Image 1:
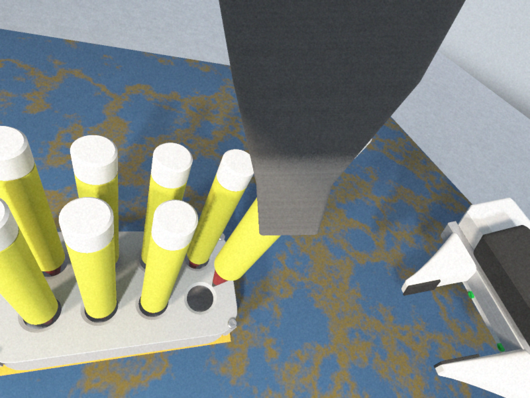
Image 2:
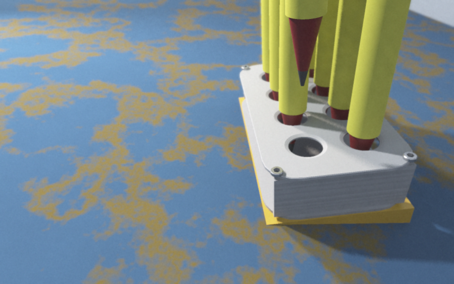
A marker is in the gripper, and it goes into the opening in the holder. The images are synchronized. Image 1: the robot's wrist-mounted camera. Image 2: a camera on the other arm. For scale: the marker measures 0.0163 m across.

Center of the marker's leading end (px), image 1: (213, 285)
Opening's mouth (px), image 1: (200, 297)
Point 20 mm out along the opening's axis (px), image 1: (206, 287)
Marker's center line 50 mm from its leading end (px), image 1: (241, 251)
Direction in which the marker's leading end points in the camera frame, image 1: [-0.38, 0.53, 0.76]
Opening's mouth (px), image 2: (305, 145)
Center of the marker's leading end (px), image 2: (302, 85)
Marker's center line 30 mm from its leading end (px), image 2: (305, 19)
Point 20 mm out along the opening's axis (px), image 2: (308, 112)
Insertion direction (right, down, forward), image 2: [0.08, 0.81, 0.58]
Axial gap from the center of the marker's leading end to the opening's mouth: 35.2 mm
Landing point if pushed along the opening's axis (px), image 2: (298, 146)
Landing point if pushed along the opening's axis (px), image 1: (201, 303)
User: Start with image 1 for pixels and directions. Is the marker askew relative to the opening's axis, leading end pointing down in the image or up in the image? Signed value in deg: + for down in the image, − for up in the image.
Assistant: -1
